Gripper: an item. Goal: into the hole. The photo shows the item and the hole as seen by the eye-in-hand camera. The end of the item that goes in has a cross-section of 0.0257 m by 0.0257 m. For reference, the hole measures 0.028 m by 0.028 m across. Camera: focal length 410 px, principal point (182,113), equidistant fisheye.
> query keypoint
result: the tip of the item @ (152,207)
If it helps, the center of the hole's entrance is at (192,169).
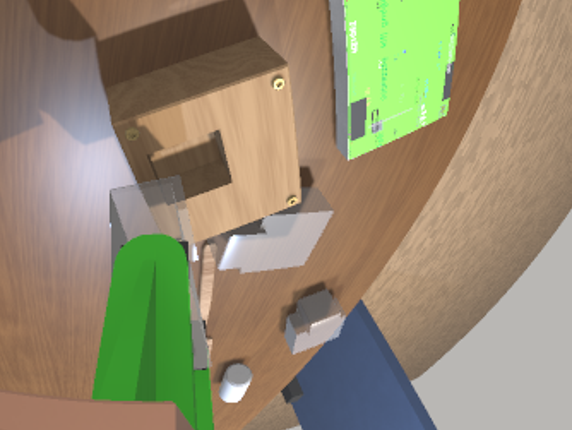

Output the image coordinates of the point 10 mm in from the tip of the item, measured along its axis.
(154,225)
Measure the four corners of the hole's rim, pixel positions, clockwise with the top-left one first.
(146,155), (219,129), (232,182), (167,206)
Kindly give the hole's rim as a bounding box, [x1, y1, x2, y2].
[146, 129, 232, 206]
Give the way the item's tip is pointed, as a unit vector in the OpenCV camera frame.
[-0.13, -0.45, 0.88]
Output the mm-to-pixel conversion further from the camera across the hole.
2.0
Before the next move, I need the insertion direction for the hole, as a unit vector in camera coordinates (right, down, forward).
[-0.23, -0.51, 0.83]
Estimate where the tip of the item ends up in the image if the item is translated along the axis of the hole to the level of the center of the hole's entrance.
(149,195)
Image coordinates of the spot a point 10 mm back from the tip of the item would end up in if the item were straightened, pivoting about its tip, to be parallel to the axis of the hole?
(156,226)
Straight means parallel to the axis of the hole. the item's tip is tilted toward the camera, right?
no
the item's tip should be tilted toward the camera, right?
yes
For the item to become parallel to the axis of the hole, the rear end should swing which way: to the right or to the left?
right
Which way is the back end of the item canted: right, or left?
It's canted left.
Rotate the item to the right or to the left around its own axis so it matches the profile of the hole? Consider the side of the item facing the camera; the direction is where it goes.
left
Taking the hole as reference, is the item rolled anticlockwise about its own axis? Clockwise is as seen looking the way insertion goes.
no
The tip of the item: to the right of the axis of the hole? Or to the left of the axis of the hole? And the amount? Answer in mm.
left, 18.7 mm
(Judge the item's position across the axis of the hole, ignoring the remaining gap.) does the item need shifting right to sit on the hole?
yes
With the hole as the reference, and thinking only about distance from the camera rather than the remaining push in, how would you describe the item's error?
Further from the camera than the target
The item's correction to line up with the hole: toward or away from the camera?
Toward
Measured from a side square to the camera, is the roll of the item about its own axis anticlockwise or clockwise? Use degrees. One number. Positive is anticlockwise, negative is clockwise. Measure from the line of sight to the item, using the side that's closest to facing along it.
7
